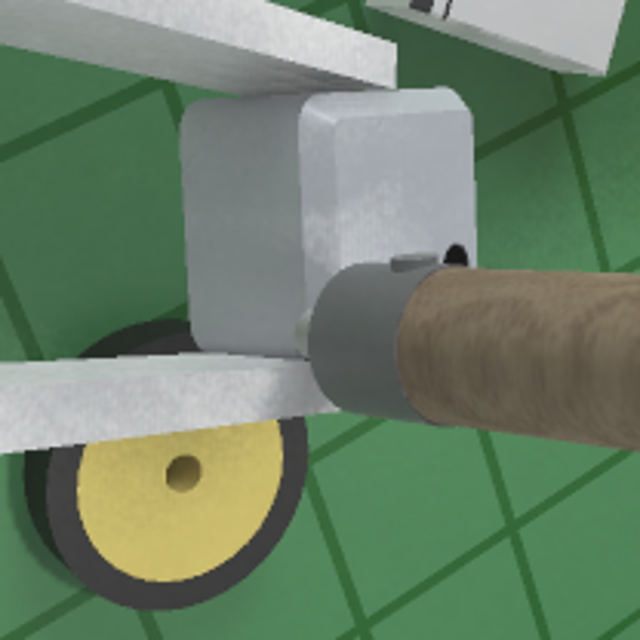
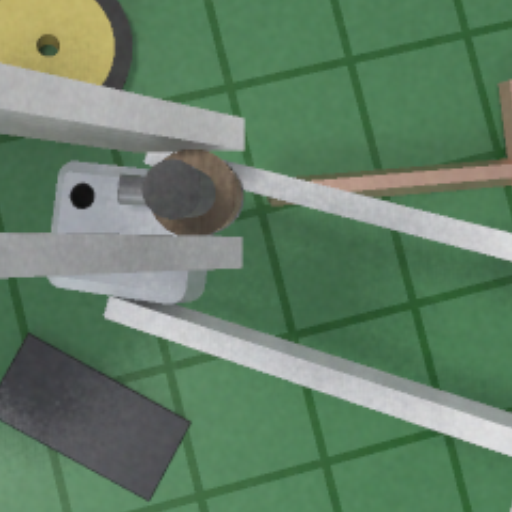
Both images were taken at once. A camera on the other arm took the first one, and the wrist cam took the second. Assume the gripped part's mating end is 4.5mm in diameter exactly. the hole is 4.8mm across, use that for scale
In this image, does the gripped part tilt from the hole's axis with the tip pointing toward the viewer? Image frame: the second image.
no

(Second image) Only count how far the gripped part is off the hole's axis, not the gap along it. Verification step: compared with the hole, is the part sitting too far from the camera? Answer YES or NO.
NO

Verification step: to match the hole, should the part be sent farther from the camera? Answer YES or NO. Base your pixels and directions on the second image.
YES

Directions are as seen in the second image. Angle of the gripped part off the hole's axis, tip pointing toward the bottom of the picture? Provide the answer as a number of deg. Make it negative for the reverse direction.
-1

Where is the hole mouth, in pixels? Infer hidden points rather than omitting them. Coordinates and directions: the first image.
(456, 268)

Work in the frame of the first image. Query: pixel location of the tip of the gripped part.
(312, 333)

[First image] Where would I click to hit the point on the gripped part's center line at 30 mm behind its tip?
(595, 358)

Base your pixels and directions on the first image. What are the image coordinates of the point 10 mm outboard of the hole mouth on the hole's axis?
(546, 271)

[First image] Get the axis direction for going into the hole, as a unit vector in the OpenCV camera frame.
[-0.78, -0.04, 0.62]

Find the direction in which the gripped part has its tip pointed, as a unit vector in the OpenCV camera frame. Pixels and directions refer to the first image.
[-0.65, -0.03, 0.76]

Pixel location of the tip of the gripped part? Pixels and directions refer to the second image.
(210, 196)

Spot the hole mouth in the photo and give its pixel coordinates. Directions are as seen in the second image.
(82, 196)

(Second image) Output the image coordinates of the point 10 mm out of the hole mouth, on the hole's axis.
(62, 192)

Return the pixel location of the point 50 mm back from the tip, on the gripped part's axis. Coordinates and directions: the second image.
(189, 192)

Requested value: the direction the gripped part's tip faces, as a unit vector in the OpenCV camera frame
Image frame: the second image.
[0.11, -0.03, 0.99]

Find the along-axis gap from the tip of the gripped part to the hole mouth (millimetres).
0.5 mm

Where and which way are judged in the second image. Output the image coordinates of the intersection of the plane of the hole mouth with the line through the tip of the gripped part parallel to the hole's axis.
(210, 196)

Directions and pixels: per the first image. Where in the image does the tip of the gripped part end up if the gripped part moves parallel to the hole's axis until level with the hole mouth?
(307, 333)

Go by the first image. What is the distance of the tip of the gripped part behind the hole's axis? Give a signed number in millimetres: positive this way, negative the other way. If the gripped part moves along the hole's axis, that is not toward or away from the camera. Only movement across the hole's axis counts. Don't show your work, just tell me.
-24.2
